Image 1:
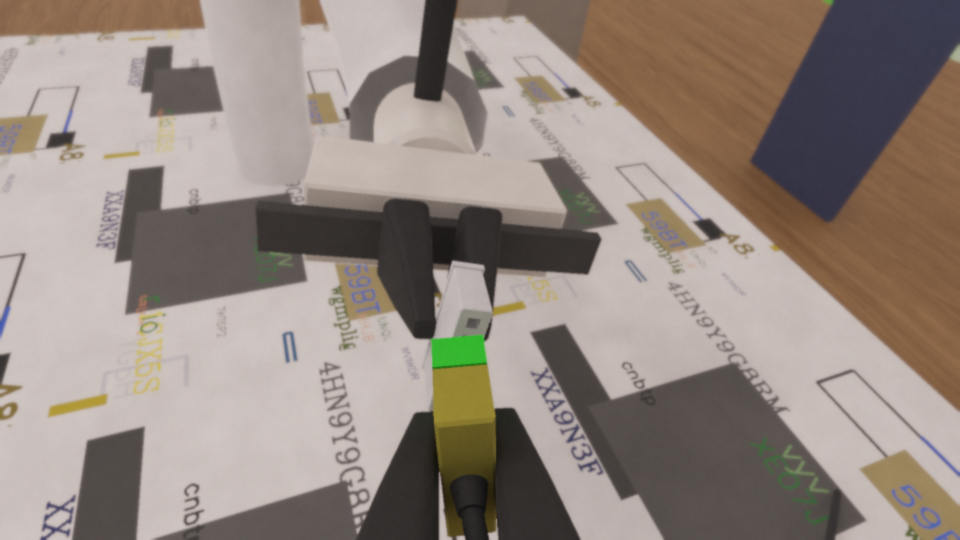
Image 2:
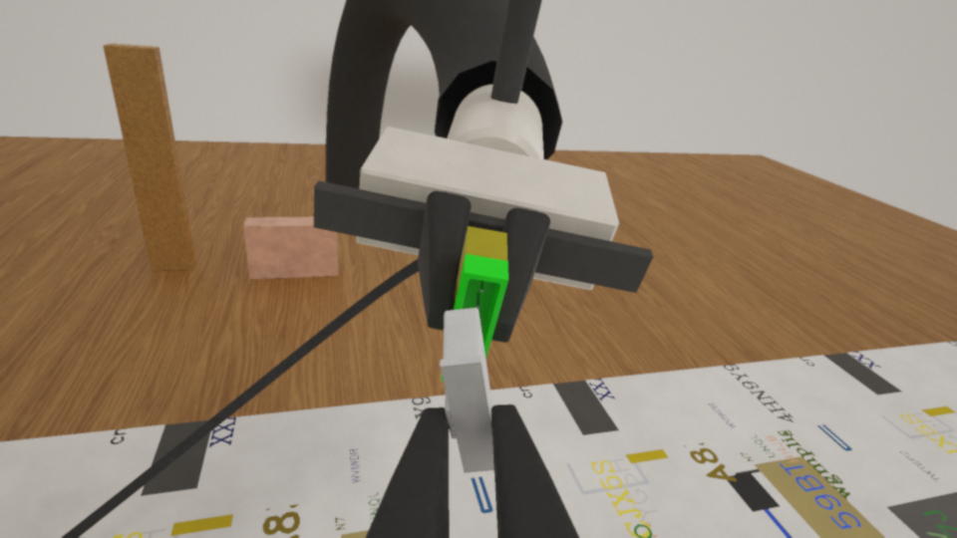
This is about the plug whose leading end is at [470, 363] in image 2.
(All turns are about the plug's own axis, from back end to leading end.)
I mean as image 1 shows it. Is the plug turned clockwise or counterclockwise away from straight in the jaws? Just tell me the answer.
Clockwise

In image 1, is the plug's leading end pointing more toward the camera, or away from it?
Toward

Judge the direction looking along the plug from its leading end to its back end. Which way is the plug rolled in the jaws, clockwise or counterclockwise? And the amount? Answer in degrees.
Clockwise, 5°

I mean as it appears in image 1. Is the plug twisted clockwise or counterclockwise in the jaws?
Clockwise

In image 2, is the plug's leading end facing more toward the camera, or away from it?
Away

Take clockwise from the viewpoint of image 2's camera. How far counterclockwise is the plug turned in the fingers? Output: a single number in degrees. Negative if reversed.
+5
